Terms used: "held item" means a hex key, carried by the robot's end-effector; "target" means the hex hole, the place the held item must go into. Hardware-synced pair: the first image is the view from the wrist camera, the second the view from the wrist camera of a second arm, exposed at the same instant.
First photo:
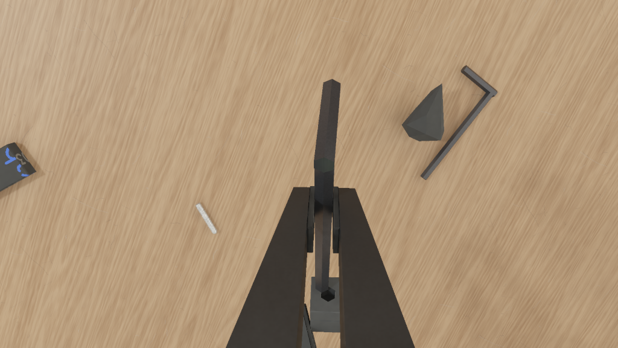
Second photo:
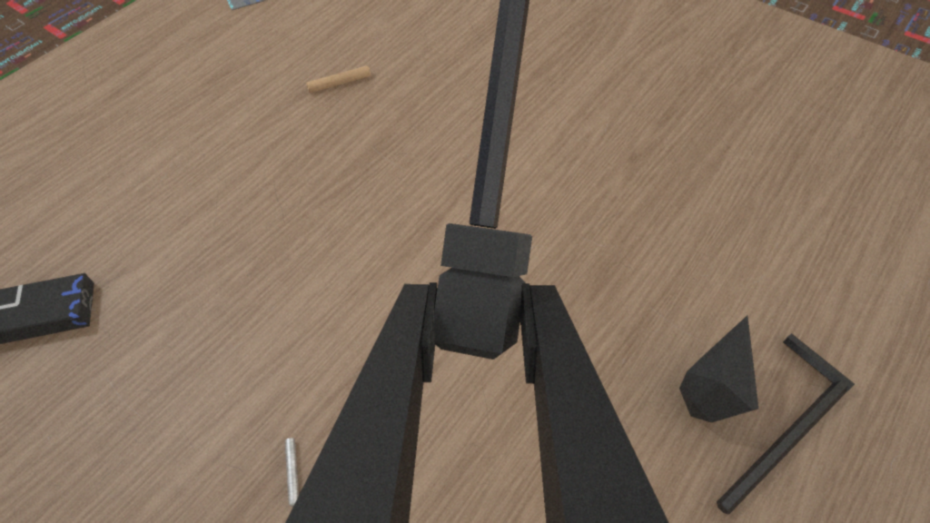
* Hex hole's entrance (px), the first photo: [328, 294]
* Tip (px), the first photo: [322, 286]
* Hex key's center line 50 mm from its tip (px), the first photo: [323, 217]
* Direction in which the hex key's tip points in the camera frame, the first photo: [0.01, 0.63, 0.78]
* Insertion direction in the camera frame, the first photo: [0.02, 0.63, 0.78]
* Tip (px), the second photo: [483, 227]
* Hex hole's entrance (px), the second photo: [491, 229]
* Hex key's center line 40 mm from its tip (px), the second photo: [511, 25]
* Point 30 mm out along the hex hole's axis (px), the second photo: [513, 73]
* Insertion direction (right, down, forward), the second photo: [-0.14, 0.99, 0.05]
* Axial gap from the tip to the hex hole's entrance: 0 mm
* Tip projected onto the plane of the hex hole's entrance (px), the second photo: [482, 227]
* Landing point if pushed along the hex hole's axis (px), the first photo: [322, 286]
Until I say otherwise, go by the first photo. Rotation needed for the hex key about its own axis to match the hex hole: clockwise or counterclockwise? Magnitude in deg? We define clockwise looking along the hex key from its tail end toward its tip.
Counterclockwise, 3°
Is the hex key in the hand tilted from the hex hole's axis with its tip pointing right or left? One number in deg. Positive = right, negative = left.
0
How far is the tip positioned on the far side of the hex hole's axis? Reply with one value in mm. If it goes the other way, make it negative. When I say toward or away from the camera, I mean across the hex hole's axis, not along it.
3
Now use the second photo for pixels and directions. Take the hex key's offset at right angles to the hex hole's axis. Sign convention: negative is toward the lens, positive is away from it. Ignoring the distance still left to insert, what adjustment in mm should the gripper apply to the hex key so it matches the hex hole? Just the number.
-4
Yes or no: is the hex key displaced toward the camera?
No
